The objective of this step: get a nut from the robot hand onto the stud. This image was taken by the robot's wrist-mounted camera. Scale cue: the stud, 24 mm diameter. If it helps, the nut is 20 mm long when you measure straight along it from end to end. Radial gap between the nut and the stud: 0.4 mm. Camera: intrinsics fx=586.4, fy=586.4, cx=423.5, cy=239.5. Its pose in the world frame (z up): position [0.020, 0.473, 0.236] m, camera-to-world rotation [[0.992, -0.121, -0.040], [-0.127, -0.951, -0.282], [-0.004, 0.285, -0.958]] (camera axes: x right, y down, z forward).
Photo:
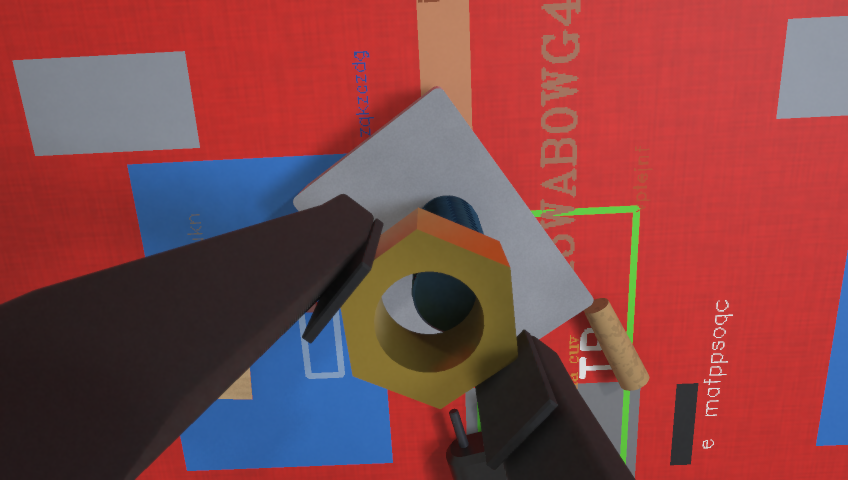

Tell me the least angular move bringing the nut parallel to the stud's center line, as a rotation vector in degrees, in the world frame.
[0, 0, 0]

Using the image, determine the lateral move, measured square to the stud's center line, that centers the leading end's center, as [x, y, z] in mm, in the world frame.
[6.9, -2.8, 0.0]

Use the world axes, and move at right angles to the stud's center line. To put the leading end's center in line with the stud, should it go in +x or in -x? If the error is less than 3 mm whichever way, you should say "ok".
+x

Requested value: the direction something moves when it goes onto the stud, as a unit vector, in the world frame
[0.00, 0.00, -1.00]

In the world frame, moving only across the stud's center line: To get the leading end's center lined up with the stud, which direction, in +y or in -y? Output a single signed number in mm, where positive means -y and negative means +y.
3

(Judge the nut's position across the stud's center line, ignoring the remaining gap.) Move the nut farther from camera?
Yes

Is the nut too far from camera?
No

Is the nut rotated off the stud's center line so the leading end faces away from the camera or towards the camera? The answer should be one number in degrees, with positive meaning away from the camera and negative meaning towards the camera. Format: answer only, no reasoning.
0

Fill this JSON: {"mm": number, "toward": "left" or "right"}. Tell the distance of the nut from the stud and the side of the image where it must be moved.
{"mm": 7, "toward": "right"}

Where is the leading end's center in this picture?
(428, 290)

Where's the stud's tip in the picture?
(456, 294)

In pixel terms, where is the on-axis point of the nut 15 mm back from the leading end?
(429, 313)

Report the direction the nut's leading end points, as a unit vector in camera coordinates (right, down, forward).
[0.00, -0.29, 0.96]

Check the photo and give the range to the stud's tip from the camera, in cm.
15.4 cm

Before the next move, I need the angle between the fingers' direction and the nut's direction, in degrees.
0

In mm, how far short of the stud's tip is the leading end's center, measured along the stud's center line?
1 mm

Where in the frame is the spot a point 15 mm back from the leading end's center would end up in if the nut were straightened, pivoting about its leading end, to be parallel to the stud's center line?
(429, 313)

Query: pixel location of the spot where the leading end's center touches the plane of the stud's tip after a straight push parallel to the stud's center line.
(428, 288)
